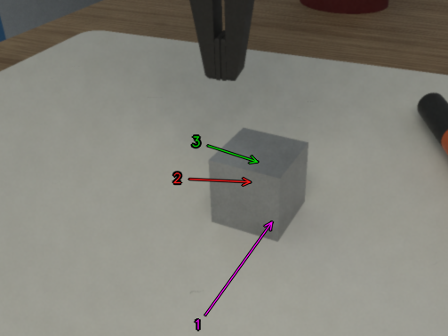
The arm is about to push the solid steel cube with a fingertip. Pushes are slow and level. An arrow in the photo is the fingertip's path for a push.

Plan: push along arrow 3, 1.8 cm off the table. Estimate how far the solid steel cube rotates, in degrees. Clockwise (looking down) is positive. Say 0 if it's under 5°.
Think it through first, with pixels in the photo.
The push goes from [207, 145] to [257, 161].
In the photo, it goes mostly right.
The center of mass is at [259, 182]. Projected to the push's height, it's at [259, 175].
The push's line passes above the center of mass.
Pushing right, above the center of mass, turns it clockwise.
Answer: 25
